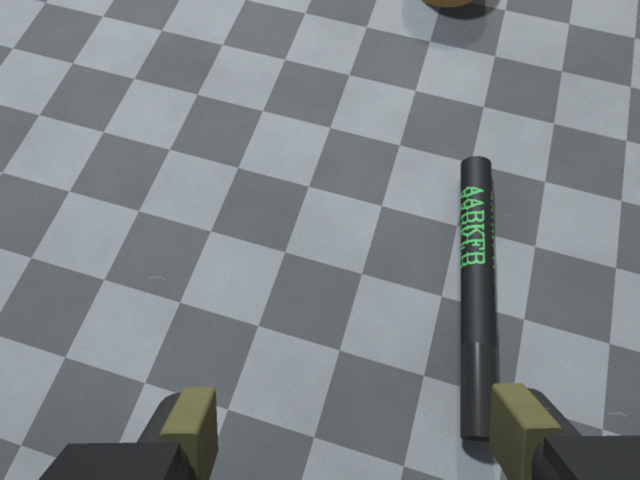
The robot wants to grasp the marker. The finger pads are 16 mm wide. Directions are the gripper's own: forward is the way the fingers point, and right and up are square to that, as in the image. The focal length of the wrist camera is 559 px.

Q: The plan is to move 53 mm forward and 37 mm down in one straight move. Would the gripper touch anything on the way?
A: No

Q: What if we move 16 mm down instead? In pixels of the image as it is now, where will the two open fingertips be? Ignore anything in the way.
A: (219, 477) and (487, 473)

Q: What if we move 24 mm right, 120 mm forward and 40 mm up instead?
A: (310, 214) and (465, 213)

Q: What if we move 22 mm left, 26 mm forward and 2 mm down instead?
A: (161, 386) and (393, 383)

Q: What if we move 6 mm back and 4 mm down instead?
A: (213, 446) and (496, 442)
